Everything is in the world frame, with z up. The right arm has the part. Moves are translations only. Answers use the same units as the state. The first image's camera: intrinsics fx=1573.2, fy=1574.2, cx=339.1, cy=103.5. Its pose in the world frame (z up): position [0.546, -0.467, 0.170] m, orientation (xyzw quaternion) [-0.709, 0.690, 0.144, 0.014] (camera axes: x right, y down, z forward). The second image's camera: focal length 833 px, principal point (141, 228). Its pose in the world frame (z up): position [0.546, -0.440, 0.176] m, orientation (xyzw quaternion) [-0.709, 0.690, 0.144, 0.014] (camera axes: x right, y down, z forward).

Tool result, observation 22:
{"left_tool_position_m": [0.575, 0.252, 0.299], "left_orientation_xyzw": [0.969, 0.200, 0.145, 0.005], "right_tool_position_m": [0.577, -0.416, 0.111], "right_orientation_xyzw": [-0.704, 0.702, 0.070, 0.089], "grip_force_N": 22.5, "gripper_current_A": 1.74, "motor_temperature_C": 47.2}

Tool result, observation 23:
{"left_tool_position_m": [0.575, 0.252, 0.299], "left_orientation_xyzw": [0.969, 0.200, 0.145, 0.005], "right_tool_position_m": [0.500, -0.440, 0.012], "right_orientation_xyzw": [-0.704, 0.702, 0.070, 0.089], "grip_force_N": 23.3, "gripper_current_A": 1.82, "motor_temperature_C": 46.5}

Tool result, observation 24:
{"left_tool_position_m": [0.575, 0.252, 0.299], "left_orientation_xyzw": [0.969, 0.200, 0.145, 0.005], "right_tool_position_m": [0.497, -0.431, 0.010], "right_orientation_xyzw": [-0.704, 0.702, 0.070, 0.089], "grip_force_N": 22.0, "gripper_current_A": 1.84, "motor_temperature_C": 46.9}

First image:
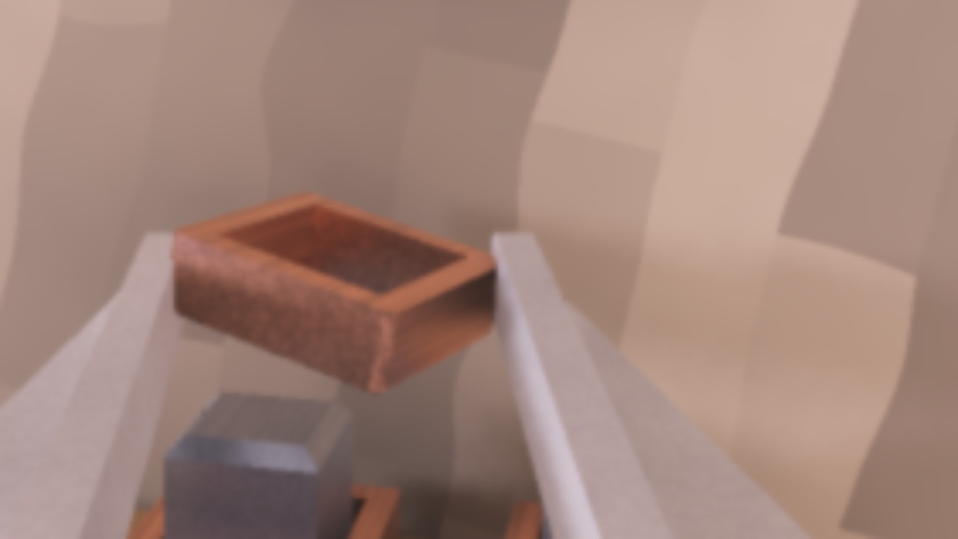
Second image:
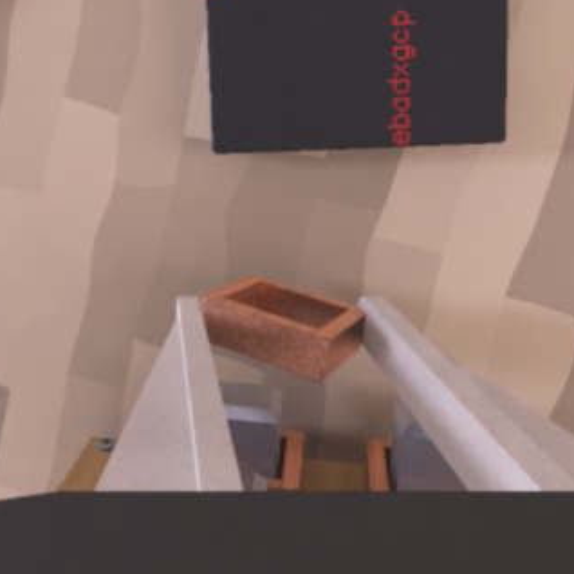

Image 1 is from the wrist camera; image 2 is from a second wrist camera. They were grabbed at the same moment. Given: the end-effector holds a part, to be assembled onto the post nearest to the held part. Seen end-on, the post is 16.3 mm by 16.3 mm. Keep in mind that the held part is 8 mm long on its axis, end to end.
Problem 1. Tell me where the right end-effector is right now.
[0.497, -0.431, 0.010]
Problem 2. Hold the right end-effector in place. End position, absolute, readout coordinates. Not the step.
[0.497, -0.431, 0.010]
